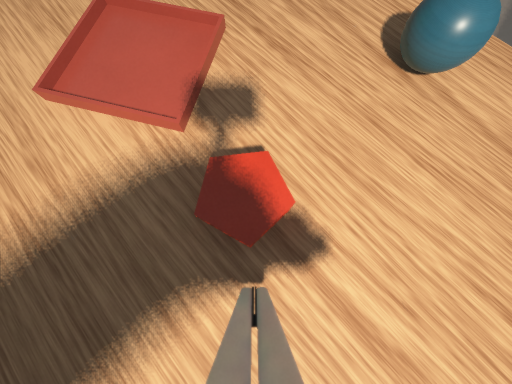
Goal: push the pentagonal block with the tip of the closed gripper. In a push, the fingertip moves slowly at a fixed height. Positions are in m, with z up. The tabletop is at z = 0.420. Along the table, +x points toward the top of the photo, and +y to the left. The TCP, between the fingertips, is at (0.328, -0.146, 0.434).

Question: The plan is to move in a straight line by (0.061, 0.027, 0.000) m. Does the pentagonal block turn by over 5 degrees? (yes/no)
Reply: yes

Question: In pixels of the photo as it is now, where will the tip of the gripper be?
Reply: (218, 205)

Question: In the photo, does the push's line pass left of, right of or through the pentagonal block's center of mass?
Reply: Left of it
